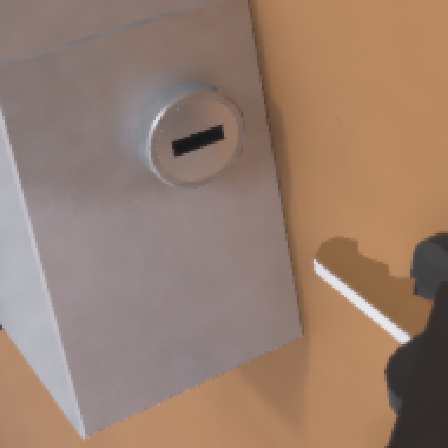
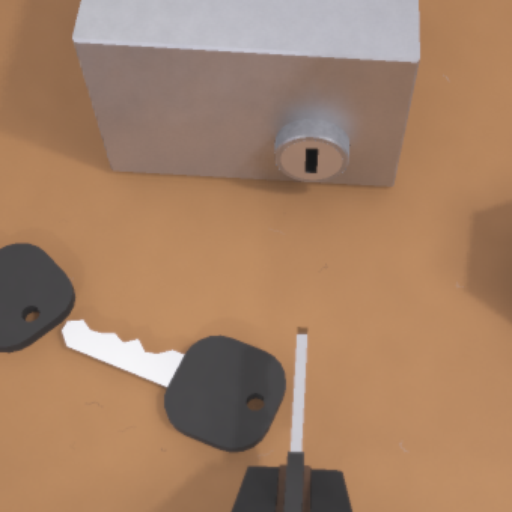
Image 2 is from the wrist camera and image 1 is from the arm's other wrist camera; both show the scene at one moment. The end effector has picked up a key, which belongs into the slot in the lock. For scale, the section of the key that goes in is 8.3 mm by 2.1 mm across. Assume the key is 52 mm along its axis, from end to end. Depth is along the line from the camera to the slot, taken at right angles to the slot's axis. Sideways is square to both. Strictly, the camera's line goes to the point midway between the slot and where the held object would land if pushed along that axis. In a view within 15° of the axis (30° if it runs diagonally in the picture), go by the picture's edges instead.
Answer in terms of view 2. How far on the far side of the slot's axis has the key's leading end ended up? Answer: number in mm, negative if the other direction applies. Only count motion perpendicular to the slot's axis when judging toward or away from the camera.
-0.4
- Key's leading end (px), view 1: (329, 245)
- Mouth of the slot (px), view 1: (198, 140)
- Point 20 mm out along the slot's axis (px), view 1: (253, 183)
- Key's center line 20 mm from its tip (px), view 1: (408, 306)
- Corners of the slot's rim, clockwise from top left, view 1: (171, 142), (222, 123), (225, 139), (174, 157)
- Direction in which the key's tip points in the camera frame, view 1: [-0.61, -0.29, 0.73]
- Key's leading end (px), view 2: (302, 329)
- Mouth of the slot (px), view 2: (311, 160)
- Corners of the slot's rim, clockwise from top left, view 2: (305, 147), (318, 148), (316, 173), (304, 172)
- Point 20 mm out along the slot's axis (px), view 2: (307, 233)
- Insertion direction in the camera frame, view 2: [0.04, -0.89, 0.46]
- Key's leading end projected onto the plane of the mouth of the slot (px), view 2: (311, 159)
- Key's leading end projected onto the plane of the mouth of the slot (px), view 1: (196, 141)
